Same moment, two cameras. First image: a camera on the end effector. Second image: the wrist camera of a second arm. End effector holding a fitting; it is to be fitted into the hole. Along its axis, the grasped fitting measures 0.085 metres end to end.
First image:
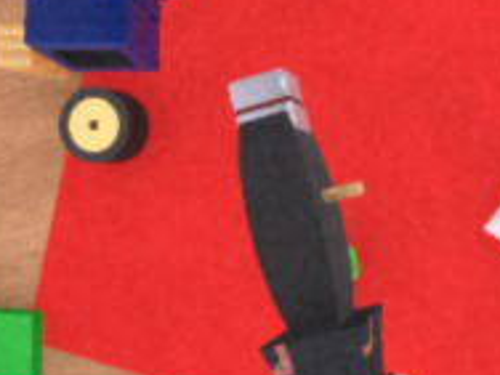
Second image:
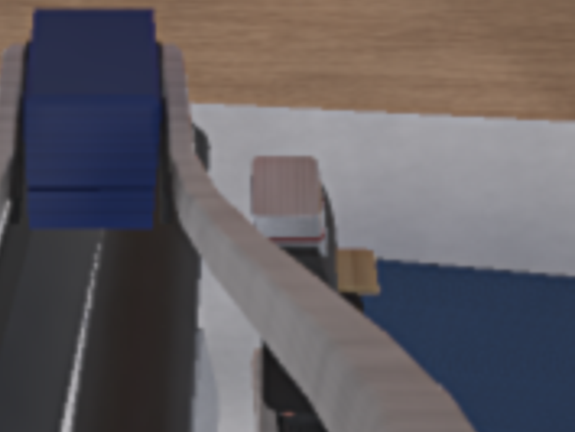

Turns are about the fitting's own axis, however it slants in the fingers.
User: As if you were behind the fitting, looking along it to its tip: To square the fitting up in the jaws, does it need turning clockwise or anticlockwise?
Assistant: clockwise
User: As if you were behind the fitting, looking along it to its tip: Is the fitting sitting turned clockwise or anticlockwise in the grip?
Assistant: anticlockwise
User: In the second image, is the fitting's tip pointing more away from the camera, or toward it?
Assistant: toward
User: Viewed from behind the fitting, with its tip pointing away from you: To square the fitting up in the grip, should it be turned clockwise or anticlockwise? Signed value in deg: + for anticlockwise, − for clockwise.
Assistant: -11
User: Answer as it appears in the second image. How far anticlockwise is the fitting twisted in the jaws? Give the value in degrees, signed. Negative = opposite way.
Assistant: -11
